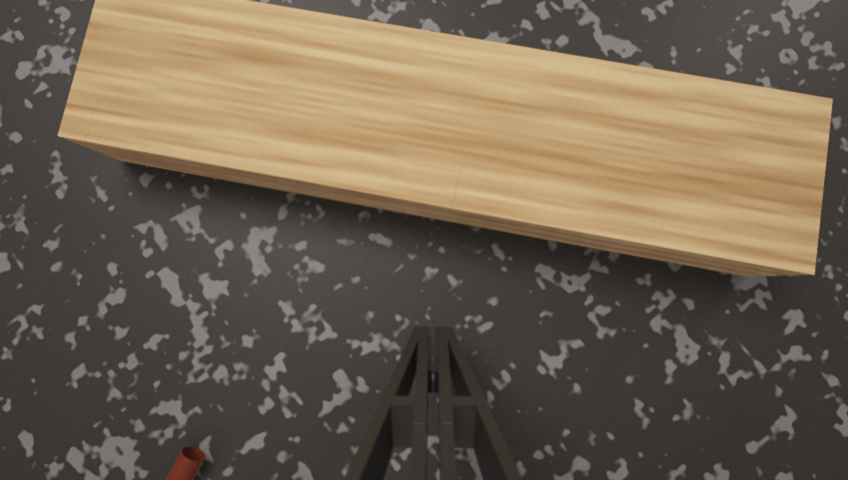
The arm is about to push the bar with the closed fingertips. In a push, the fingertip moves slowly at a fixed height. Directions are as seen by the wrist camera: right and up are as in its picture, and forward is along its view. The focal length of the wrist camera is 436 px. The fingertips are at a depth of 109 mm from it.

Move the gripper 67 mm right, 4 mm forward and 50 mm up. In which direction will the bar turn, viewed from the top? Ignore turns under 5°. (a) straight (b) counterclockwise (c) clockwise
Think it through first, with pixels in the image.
The push goes from [433, 337] to [690, 141].
In the image, it goes mostly right.
The center of mass is at [438, 133]. Projected to the push's height, it's at [439, 128].
The push's line passes below the center of mass.
Pushing right, below the center of mass, turns it counterclockwise.
Answer: b
